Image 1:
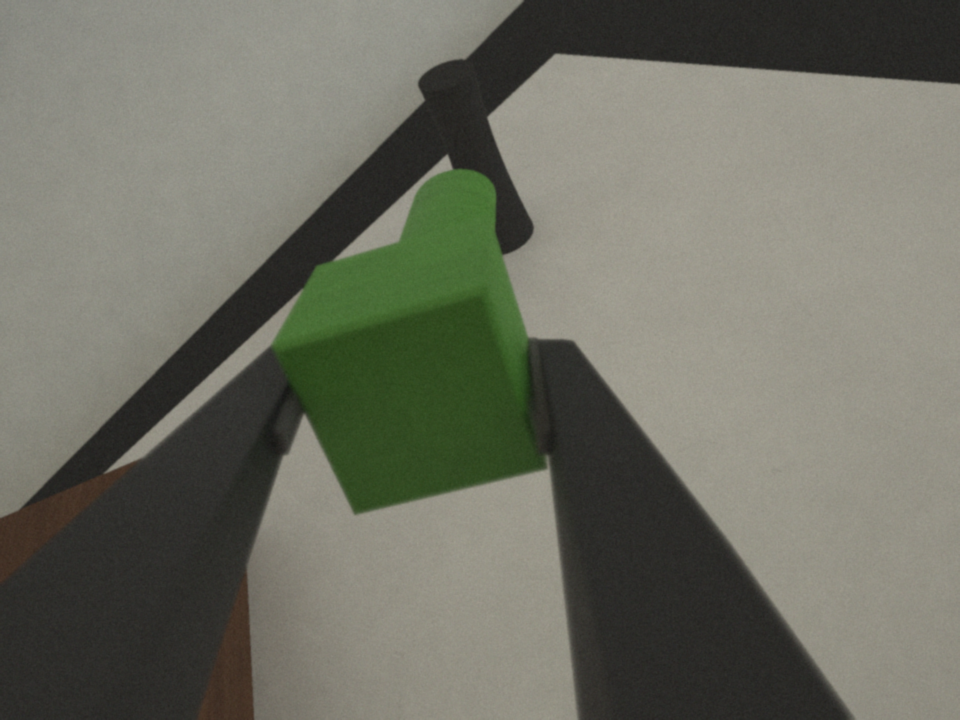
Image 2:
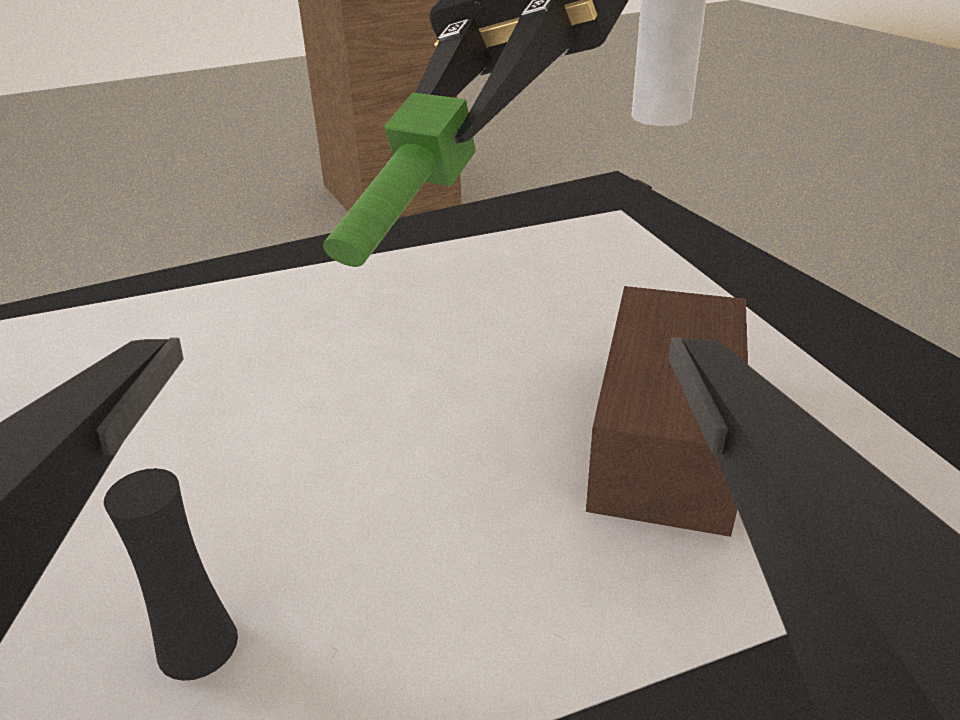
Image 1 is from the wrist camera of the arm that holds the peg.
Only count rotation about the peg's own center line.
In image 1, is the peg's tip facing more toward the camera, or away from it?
Away
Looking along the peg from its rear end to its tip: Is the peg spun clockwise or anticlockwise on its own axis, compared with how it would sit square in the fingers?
Anticlockwise
